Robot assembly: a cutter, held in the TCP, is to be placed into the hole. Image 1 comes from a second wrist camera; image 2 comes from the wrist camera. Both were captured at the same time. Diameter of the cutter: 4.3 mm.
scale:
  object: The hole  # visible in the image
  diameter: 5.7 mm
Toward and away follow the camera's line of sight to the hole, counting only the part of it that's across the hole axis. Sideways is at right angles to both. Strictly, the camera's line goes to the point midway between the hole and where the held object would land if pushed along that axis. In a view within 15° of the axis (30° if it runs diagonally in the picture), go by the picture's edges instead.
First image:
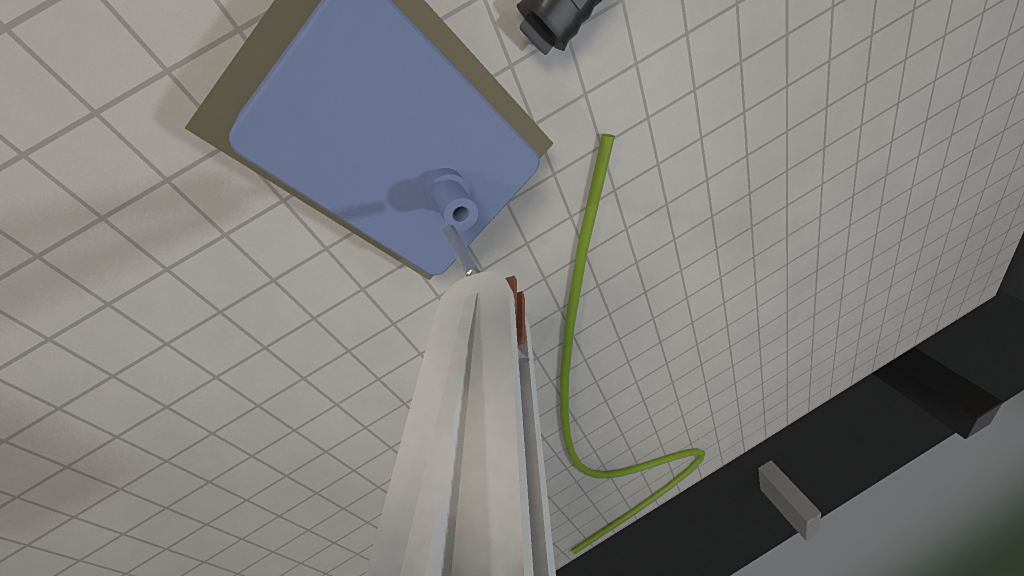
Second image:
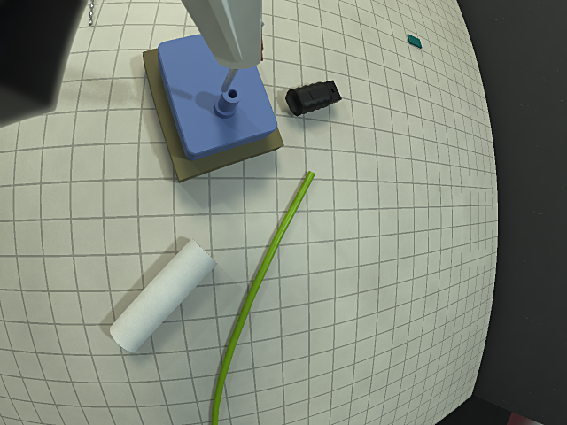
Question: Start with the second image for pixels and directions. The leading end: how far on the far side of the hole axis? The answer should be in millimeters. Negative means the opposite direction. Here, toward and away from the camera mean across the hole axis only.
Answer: -2.3
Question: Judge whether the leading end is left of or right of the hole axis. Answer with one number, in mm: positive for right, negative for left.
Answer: -5.8
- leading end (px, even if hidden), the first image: (448, 229)
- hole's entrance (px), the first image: (461, 214)
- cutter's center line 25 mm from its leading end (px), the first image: (469, 266)
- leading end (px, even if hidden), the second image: (224, 89)
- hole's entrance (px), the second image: (232, 93)
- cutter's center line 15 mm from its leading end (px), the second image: (229, 78)
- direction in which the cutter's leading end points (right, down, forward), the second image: [-0.38, 0.00, 0.92]
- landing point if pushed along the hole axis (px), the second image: (222, 92)
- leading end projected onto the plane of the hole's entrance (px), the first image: (445, 223)
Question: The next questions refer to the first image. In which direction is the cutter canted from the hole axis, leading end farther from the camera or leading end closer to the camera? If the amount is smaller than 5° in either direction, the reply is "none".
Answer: none
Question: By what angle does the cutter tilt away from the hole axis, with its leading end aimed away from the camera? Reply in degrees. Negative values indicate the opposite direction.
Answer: 0.0
